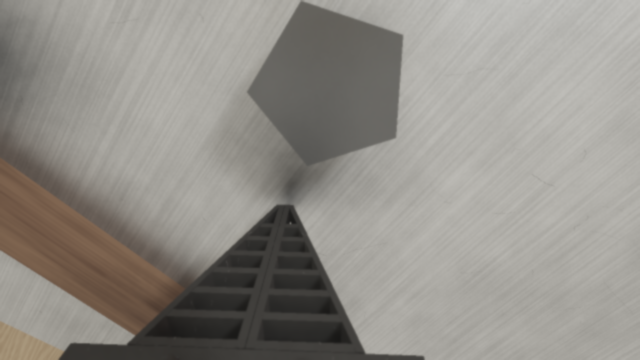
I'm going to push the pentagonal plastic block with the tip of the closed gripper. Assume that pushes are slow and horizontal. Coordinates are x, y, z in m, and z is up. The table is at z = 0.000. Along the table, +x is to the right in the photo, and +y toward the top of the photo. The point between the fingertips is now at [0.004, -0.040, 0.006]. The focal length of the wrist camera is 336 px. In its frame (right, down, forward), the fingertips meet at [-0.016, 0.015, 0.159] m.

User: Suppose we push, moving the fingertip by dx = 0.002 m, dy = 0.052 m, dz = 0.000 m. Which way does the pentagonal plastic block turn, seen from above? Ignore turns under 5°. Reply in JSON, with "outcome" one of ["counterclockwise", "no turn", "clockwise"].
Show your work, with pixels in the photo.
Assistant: The push goes from [285, 211] to [284, 99].
In the photo, it goes mostly up.
The center of mass is at [330, 83]. Projected to the push's height, it's at [331, 79].
The push's line passes left of the center of mass.
Pushing up, left of the center of mass, turns it clockwise.
Answer: {"outcome": "clockwise"}

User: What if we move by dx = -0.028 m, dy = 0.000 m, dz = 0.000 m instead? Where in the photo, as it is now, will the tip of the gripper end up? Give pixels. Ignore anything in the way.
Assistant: [226, 210]
